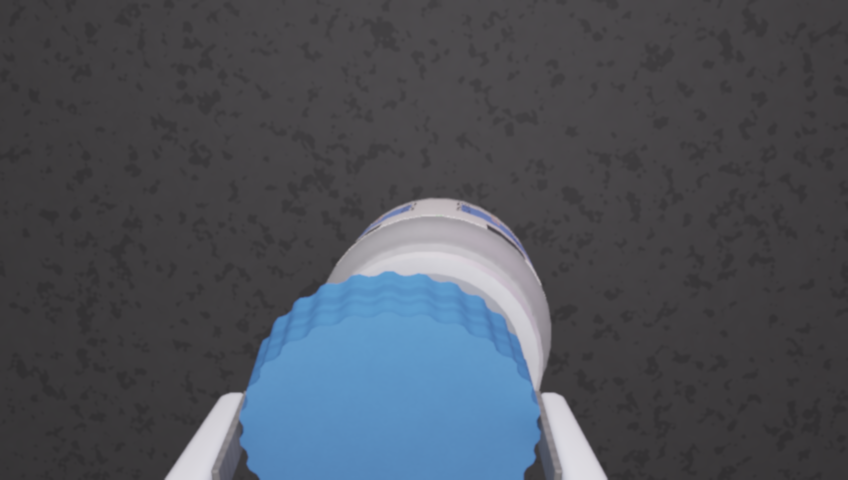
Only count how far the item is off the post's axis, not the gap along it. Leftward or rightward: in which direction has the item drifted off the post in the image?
Leftward

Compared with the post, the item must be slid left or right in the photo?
Right

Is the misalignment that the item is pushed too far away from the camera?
Yes

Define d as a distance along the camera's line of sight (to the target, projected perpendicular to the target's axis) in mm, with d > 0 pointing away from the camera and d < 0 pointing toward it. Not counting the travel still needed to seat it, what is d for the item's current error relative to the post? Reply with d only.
3

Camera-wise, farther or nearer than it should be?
Farther

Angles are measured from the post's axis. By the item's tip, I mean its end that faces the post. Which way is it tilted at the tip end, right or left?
left

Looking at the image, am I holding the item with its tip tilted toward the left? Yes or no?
Yes

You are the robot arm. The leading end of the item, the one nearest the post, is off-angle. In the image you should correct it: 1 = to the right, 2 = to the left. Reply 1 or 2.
1

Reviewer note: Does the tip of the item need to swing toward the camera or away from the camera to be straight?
The tip needs to swing 15° away from the camera.
